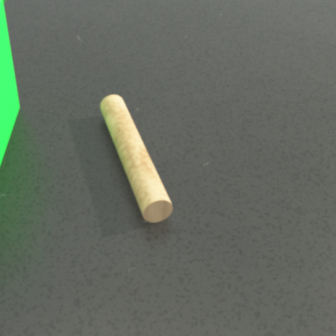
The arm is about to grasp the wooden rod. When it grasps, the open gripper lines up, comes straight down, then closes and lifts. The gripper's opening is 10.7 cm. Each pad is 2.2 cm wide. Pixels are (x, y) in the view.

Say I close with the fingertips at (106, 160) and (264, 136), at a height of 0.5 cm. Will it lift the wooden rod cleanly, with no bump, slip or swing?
Yes.
